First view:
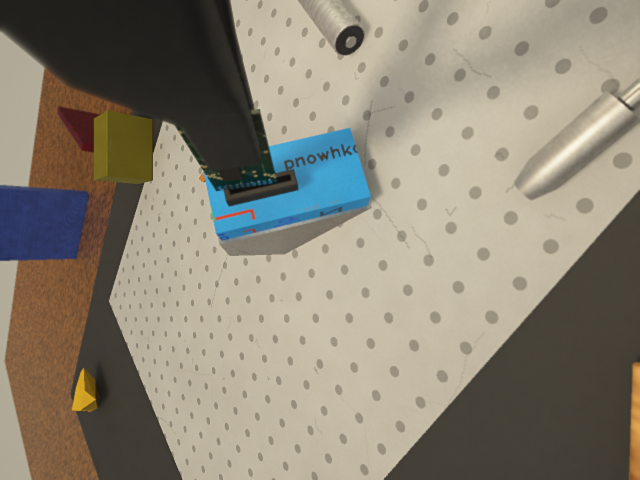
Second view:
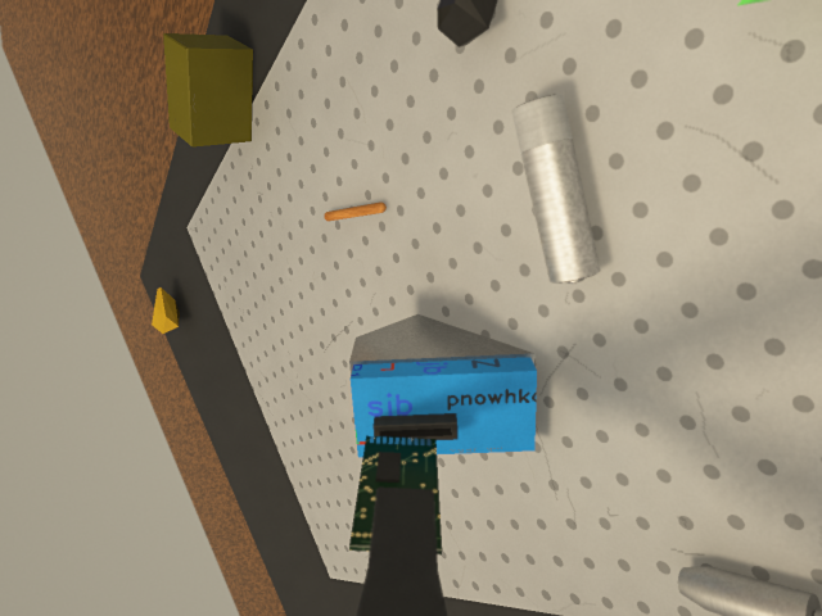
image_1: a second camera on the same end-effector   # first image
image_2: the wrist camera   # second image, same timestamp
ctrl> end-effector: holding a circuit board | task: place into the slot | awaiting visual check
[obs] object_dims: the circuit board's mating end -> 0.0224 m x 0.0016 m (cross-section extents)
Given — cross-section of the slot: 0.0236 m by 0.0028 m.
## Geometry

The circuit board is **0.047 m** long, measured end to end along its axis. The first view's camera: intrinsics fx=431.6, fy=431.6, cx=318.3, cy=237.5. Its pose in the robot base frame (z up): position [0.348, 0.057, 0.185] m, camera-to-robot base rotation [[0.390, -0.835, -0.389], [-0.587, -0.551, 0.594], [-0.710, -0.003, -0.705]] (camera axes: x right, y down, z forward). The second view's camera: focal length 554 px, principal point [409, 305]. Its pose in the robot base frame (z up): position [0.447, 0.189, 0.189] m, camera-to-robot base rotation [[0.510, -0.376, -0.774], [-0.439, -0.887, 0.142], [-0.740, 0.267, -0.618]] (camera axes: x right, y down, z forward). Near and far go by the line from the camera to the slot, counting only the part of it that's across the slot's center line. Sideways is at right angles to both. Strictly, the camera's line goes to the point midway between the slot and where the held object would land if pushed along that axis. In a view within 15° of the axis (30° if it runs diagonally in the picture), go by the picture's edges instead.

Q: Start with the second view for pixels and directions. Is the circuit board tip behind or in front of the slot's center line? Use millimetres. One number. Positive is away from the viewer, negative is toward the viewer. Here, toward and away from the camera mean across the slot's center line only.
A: 1
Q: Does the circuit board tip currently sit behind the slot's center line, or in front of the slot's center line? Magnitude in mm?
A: Behind, 1 mm
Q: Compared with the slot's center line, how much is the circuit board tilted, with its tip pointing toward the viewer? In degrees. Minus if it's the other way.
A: 0
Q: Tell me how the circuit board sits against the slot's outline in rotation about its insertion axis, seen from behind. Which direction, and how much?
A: Clockwise, 6 degrees
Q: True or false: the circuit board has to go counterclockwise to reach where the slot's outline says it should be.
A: True.
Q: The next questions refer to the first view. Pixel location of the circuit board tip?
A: [246, 185]
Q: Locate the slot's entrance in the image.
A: [260, 184]
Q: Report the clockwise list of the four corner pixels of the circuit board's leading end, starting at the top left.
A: [215, 187], [276, 179], [277, 183], [216, 191]
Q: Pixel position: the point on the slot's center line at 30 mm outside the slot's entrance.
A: [247, 147]
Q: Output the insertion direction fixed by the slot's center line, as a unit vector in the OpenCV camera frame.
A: [0.00, 0.26, 0.97]
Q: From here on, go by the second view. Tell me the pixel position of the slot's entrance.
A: [415, 433]
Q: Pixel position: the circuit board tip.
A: [401, 439]
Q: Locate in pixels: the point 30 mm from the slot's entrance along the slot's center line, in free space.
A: [415, 494]
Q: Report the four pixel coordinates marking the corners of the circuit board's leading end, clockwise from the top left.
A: [366, 435], [436, 438], [435, 443], [366, 439]
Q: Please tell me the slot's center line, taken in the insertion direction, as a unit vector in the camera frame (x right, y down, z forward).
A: [0.01, -0.34, 0.94]
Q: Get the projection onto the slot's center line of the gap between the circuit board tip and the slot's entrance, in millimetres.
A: 3 mm
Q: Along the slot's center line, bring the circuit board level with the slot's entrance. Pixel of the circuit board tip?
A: [401, 434]
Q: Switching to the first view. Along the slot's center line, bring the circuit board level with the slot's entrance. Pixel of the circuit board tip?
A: [247, 188]
